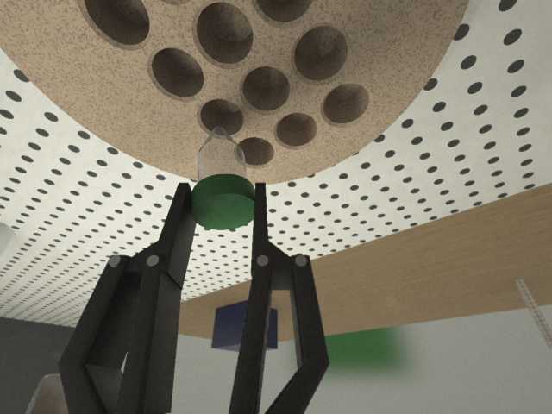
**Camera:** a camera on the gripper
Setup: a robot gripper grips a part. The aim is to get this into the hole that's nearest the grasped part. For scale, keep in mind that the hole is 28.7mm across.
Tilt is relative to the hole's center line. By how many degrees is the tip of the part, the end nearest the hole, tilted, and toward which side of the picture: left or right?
10° to the left
